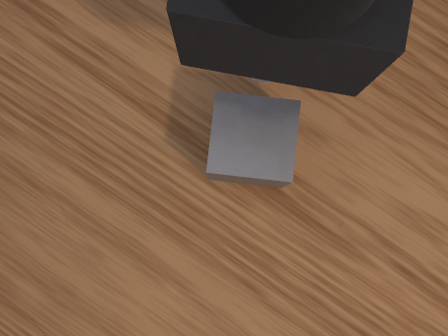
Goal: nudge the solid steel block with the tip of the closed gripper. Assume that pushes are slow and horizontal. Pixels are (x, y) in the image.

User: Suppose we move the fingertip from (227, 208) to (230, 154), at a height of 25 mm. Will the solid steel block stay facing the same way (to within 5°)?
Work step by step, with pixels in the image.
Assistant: In the image, it goes mostly up.
The center of mass is at (251, 143).
The push's line passes left of the center of mass.
Pushing up, left of the center of mass, turns it clockwise.
Answer: No
